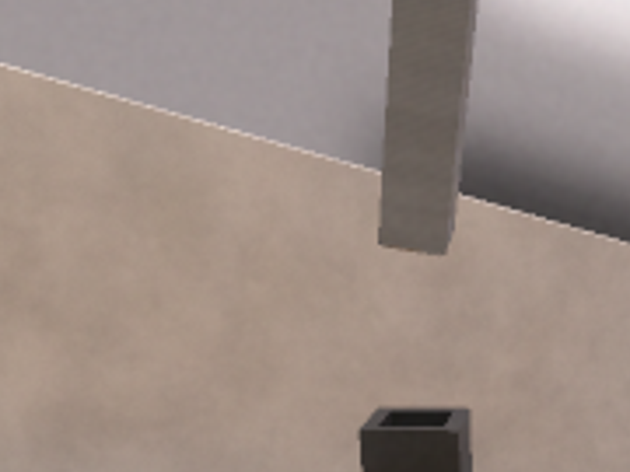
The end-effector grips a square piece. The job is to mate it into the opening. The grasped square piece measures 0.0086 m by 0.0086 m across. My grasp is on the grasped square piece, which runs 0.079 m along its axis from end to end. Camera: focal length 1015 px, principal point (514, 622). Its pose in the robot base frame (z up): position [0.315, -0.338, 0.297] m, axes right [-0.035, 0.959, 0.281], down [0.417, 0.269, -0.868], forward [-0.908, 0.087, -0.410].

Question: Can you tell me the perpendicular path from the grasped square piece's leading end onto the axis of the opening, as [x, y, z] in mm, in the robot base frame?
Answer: [2.7, -0.6, -0.2]

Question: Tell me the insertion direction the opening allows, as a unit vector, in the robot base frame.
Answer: [0.00, 0.28, -0.96]

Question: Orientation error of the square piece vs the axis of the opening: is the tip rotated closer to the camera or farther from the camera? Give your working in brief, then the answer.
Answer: If it were straight, the square piece would be seen about 86° from end-on
It's seen about 70° from end-on
Its tail end leans 86 - 70 = 16° closer to the camera, so its tip points farther from the camera
So: Farther

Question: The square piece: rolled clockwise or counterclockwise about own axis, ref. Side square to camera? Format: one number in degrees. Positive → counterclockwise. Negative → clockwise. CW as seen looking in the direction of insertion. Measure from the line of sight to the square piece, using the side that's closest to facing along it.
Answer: -7

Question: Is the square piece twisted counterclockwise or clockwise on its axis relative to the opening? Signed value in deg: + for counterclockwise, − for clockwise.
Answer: 1

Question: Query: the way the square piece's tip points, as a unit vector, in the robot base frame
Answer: [-0.25, 0.12, -0.96]

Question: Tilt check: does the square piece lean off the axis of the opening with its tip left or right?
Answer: Left

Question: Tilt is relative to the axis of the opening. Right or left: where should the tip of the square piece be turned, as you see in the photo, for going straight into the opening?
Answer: right

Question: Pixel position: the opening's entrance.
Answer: (416, 418)

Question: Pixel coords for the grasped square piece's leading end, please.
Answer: (416, 241)

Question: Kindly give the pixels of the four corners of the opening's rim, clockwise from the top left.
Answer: (391, 410), (453, 411), (444, 426), (378, 425)

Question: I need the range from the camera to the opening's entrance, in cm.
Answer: 14.3 cm

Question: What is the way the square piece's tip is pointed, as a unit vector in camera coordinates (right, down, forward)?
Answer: [-0.14, 0.76, 0.63]

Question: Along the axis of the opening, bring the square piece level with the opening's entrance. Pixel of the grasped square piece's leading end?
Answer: (423, 414)
